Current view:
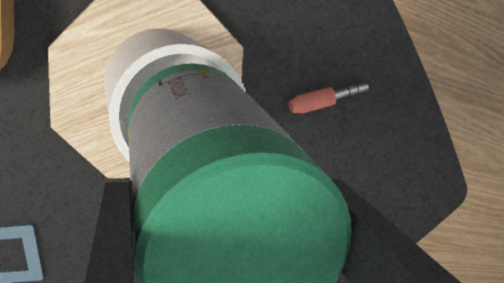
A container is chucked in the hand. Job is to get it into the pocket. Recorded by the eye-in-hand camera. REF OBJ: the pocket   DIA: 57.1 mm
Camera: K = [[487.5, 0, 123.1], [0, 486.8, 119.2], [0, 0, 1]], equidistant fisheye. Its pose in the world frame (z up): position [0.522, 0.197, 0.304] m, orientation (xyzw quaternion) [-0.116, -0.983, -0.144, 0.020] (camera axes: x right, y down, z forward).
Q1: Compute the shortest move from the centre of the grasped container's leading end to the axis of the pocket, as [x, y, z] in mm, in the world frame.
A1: [0.8, 0.7, 0.0]
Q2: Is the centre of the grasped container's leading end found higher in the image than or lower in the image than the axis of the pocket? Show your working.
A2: Leading end at [189, 122], pocket at [180, 114]
Gap along the axis ≈ 16.2 mm
Pushed straight in, it lands at [182, 112]
Its miss has a component of 1.9 px toward the top of the picture
Scale that way ≈ 2.09 px/mm
Offset = 1.9 / 2.09 = 0.9 mm
Answer: Higher
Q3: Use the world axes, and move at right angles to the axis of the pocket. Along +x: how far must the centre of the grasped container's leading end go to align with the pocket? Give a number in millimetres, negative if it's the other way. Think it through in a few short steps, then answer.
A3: Move right ≈ -0.7 mm, along [-0.97, 0.22, 0.00]
Move toward the bottom of the picture ≈ 0.9 mm, along [0.22, 0.97, 0.00]
x: -0.7 × -0.97 + 0.9 × 0.22 = 0.9 mm
Answer: 0.9
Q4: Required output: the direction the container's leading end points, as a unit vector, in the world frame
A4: [-0.07, 0.00, -1.00]
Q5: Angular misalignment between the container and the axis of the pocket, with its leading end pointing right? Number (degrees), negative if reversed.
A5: 4
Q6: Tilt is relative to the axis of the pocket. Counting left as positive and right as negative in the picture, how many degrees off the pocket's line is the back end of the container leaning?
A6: 4°
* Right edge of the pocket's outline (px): [239, 113]
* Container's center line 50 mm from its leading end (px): [208, 167]
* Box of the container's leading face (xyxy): [132, 67, 243, 174]
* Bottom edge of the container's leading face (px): [186, 174]
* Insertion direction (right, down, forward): [-0.07, -0.28, 0.96]
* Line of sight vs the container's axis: 19 deg
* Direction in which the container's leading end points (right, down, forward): [-0.01, -0.29, 0.96]
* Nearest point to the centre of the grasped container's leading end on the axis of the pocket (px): [187, 124]
